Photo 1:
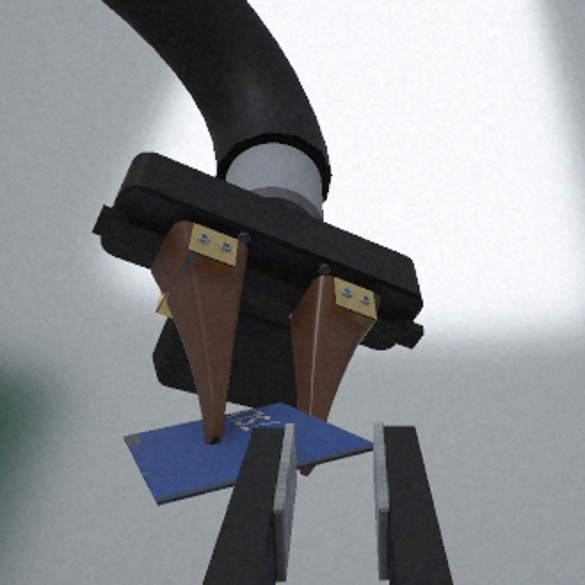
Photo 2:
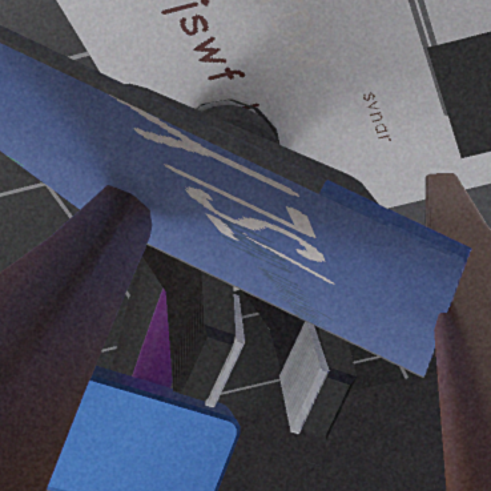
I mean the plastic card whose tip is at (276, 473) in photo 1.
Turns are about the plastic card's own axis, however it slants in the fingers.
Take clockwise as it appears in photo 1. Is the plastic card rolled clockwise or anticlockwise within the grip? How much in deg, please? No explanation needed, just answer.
anticlockwise, 28°
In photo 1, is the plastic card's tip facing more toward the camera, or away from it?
toward
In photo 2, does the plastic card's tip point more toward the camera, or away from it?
away
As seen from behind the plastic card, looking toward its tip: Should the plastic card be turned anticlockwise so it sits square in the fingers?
yes
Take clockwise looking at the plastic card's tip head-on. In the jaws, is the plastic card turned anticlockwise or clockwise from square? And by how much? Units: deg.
anticlockwise, 28°
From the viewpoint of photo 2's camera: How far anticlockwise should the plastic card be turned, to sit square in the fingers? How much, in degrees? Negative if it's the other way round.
28
